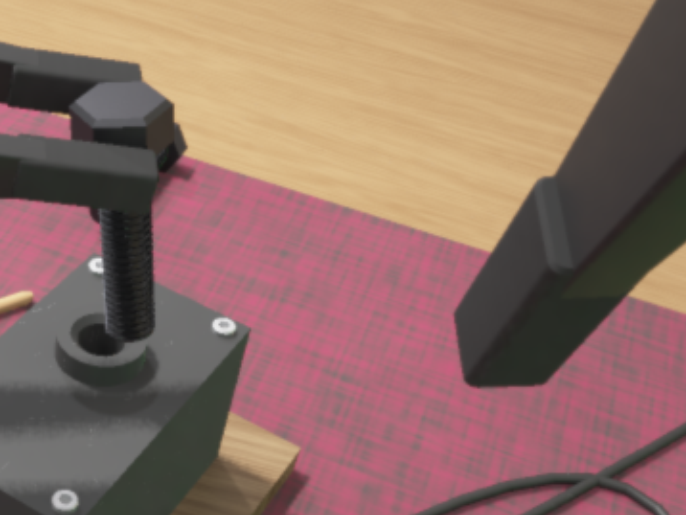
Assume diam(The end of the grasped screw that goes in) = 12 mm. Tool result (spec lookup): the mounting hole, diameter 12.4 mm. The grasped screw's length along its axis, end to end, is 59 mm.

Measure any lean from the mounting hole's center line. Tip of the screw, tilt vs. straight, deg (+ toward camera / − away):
4°
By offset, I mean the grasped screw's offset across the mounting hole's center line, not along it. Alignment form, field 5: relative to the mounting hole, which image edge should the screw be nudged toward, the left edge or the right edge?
Left edge
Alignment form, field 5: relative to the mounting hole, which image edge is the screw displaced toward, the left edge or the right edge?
Right edge
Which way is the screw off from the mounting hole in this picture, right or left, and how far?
Right, 6.7 mm
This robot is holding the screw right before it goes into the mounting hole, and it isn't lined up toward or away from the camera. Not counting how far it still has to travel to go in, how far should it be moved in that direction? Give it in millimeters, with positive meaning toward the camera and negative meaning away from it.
-10.5 mm
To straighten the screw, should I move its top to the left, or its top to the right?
Top to the right
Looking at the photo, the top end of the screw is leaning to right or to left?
left
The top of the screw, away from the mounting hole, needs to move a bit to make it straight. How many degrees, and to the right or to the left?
9° to the right
